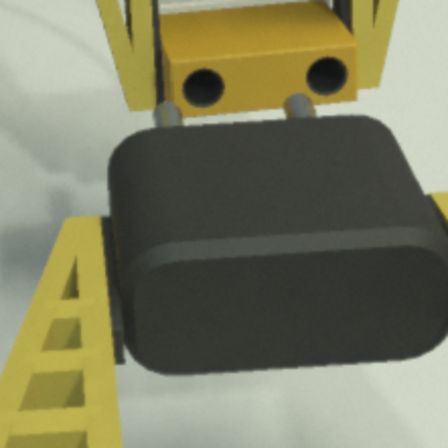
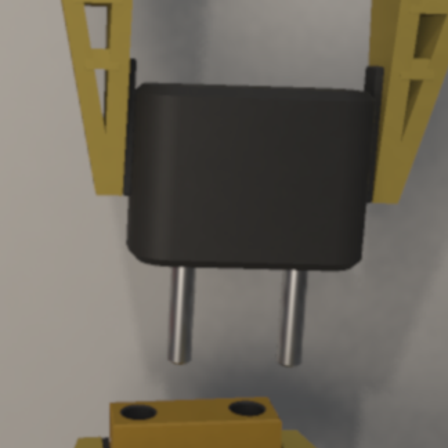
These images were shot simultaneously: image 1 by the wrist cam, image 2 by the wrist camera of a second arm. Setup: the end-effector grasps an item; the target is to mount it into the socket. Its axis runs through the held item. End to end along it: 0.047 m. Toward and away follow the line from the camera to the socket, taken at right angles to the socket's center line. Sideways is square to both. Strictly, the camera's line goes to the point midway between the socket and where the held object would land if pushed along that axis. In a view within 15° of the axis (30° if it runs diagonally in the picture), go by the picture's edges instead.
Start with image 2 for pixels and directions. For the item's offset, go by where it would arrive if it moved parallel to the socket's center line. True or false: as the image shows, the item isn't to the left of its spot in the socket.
True
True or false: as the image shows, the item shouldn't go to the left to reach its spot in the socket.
False
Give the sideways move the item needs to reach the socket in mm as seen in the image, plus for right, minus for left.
-6.9 mm
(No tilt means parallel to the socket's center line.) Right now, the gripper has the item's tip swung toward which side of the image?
Left
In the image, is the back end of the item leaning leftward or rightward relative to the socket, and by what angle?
Rightward, 3°
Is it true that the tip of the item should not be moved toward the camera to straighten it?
Yes
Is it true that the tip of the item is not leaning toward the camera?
No
